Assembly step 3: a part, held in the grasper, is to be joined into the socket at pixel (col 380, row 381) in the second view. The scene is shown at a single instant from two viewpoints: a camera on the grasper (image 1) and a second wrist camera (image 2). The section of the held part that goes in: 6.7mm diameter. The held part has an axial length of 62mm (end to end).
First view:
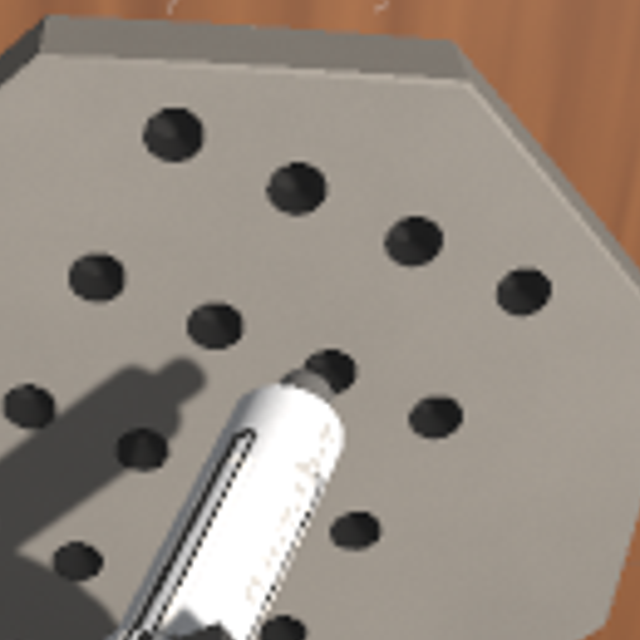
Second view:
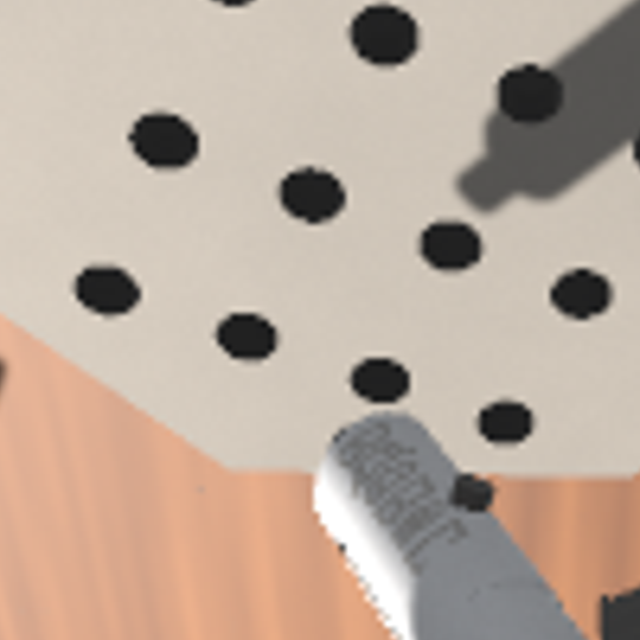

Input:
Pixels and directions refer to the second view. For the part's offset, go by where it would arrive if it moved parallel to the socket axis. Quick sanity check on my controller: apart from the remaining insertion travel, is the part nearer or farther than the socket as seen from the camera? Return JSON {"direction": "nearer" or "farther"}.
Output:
{"direction": "nearer"}
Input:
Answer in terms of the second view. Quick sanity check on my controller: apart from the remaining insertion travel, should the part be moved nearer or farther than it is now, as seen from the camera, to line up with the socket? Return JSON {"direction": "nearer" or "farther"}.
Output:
{"direction": "farther"}
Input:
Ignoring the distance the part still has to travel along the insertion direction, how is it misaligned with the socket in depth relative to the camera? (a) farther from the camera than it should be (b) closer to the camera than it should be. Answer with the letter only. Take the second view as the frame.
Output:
b
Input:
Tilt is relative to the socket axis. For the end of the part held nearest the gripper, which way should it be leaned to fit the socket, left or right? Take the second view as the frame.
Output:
left
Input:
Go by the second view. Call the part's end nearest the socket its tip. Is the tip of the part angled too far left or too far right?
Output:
Too far left
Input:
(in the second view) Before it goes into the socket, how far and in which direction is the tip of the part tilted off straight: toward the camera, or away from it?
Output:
16° away from the camera
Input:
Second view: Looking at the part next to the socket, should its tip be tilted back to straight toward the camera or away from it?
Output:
Its tip should be tilted back toward the camera.
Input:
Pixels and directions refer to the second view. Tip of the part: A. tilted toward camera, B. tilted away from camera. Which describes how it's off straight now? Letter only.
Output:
B
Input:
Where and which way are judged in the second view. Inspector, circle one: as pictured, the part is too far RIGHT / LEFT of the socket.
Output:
Left
